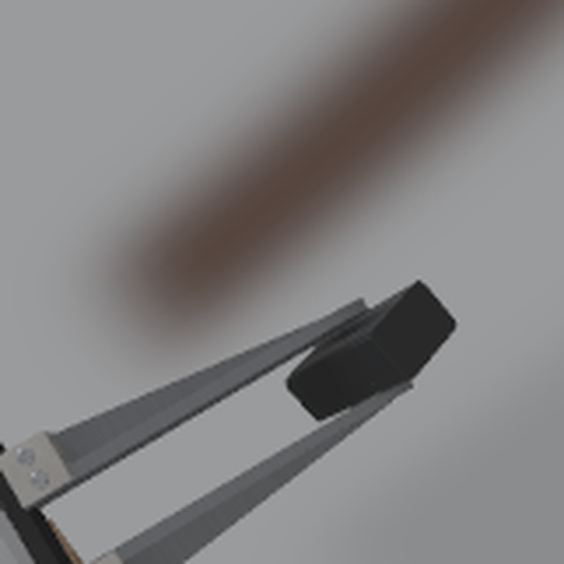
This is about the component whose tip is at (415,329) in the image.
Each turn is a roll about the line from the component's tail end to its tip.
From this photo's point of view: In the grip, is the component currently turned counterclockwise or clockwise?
counterclockwise

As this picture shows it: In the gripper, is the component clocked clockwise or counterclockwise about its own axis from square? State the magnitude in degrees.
16° counterclockwise

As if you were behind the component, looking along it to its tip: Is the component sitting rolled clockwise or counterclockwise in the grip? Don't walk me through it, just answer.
clockwise
